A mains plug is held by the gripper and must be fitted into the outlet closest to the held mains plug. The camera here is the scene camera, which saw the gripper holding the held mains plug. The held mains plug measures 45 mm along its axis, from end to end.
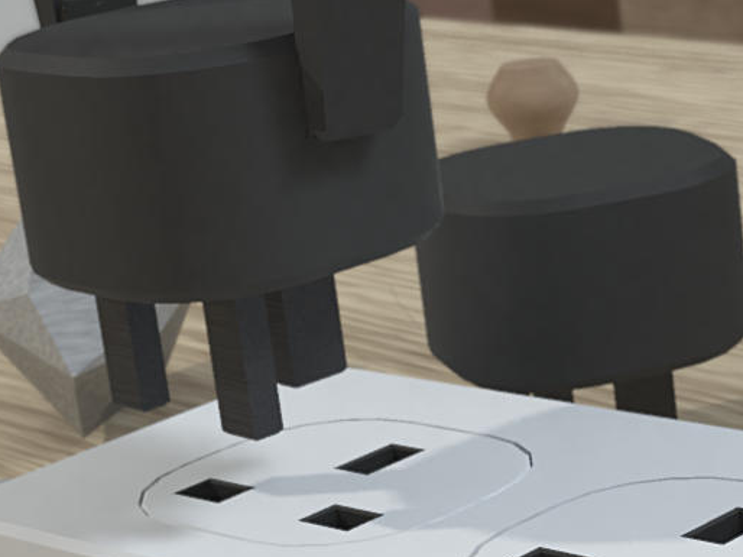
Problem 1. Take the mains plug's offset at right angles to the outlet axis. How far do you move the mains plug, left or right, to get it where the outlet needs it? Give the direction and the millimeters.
7.1 mm right
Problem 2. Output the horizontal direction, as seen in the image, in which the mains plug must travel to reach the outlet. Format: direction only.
right
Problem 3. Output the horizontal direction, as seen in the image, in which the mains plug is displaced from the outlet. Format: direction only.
left
